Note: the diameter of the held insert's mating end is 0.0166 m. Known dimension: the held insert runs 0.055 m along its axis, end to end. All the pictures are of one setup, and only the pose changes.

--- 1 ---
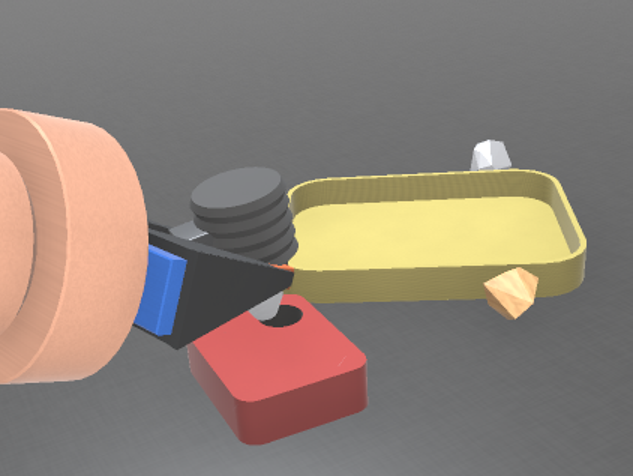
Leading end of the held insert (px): (265, 314)
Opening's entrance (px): (280, 315)

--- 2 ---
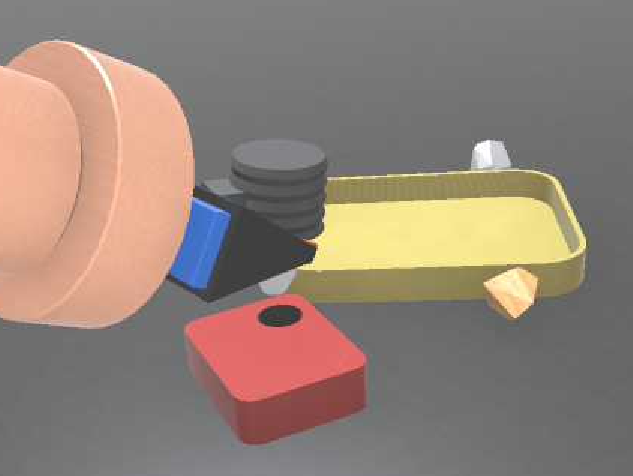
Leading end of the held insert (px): (274, 290)
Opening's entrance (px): (280, 315)

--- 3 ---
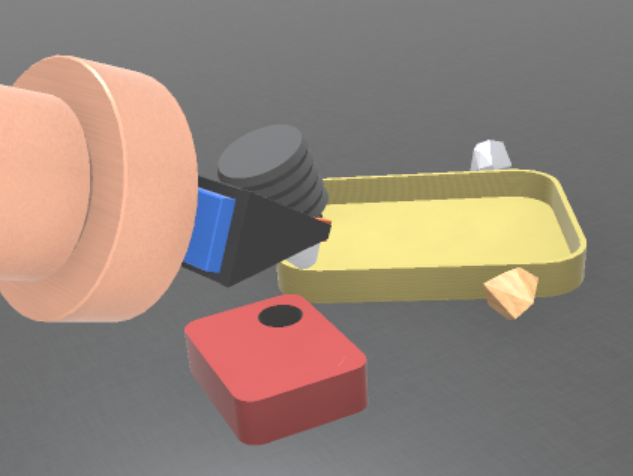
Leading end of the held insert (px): (306, 261)
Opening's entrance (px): (280, 315)

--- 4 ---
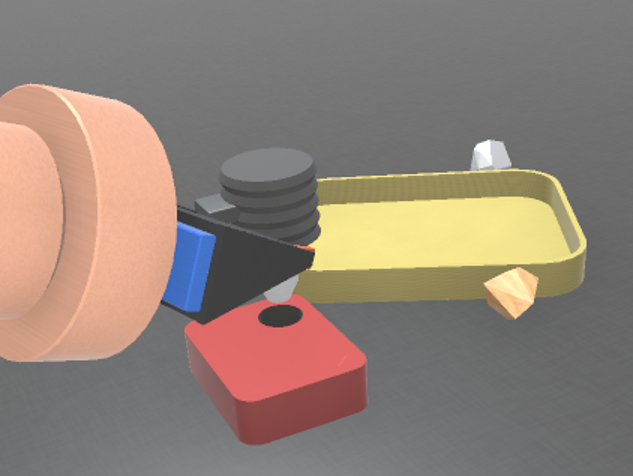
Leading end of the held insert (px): (278, 297)
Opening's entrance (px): (280, 315)

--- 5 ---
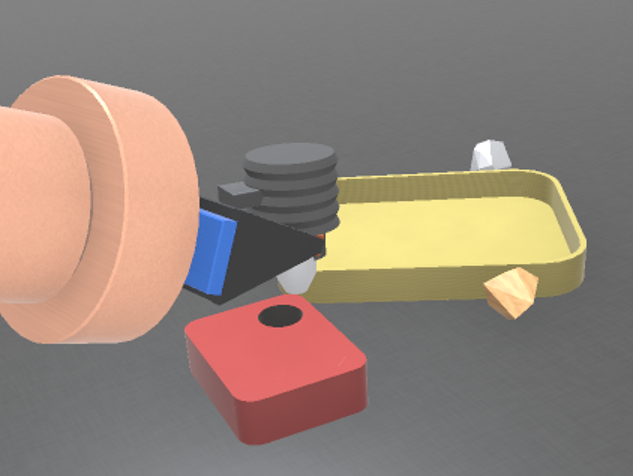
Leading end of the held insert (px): (296, 290)
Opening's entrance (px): (280, 315)

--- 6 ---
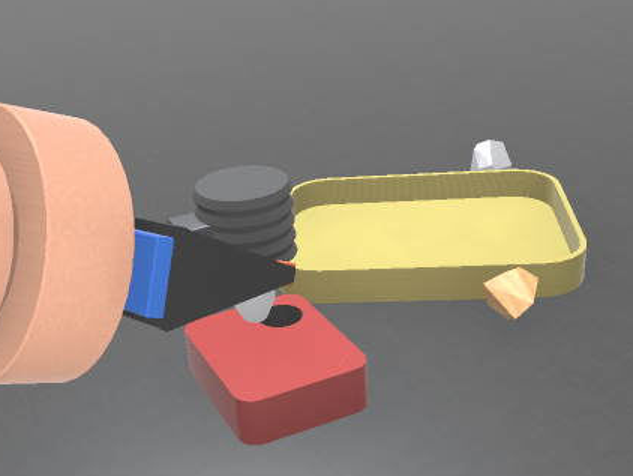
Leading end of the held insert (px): (255, 316)
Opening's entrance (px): (280, 315)

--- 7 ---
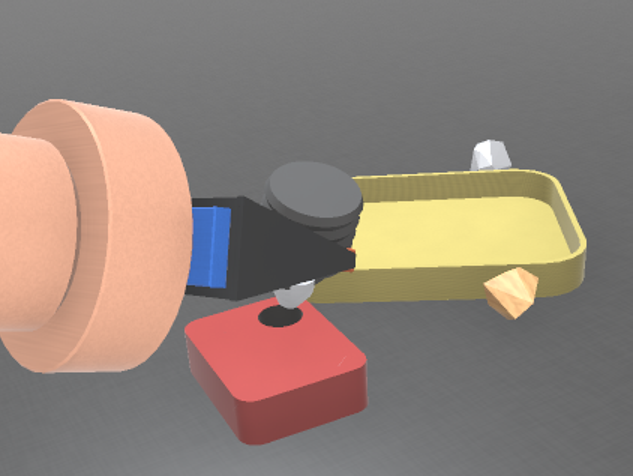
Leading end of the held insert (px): (288, 300)
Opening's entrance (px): (280, 315)

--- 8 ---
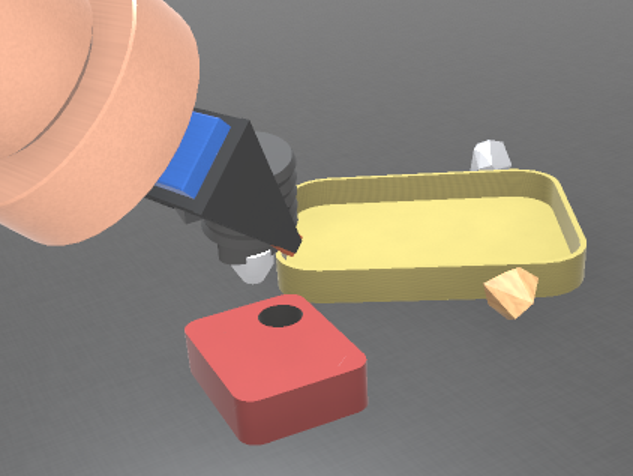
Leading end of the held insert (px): (253, 276)
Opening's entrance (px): (280, 315)
